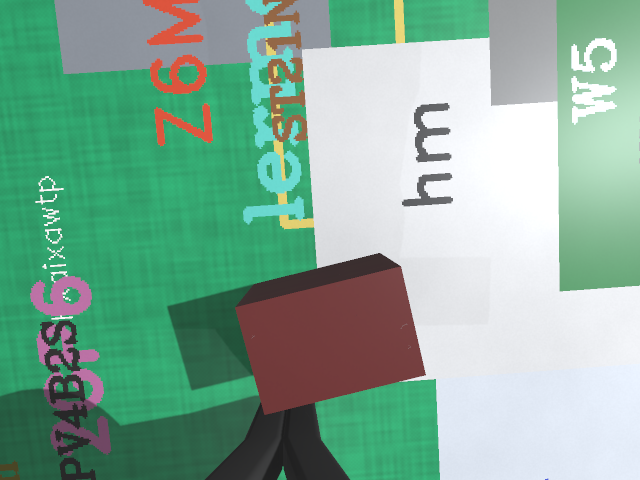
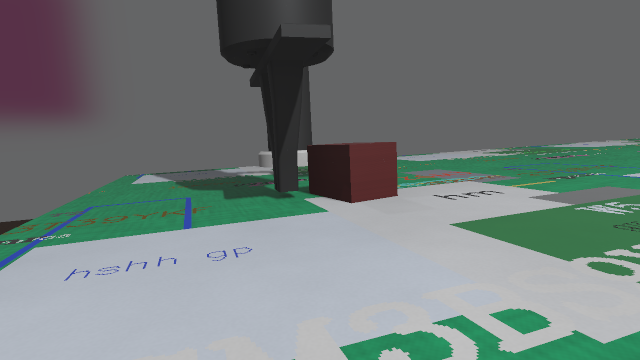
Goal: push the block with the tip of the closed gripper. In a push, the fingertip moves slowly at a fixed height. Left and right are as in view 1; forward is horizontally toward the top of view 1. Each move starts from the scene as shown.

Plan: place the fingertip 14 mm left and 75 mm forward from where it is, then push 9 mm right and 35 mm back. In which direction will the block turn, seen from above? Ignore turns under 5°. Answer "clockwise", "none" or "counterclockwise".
counterclockwise

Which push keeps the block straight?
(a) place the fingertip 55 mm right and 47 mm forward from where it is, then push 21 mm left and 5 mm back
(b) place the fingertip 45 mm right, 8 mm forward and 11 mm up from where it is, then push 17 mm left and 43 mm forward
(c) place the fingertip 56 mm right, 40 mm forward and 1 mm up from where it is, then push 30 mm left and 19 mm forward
(a)

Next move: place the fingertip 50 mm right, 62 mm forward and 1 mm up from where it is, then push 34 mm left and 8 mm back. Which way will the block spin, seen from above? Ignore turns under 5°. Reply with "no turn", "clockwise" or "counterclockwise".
counterclockwise

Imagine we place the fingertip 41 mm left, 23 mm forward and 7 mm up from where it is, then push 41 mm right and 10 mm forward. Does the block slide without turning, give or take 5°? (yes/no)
yes

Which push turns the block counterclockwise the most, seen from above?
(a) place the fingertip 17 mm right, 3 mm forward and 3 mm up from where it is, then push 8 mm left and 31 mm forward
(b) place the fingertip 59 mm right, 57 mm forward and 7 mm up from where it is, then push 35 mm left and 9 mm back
(b)

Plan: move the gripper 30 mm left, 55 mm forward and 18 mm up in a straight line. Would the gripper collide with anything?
Yes

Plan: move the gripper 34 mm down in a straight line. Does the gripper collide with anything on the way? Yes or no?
Yes
